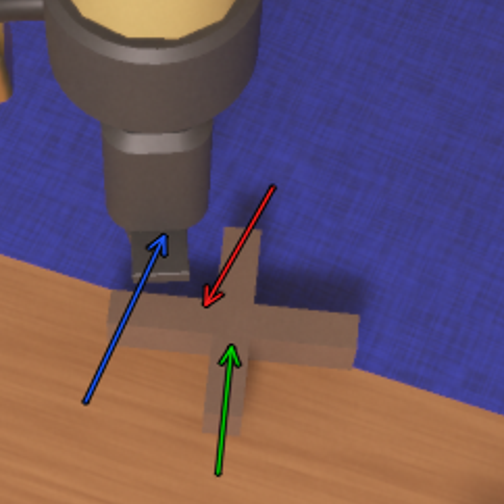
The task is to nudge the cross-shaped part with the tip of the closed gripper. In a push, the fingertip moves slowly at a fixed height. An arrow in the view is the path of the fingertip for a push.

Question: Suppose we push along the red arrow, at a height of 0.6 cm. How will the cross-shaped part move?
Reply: It slides, and turns counterclockwise by about 20° (seen from above).
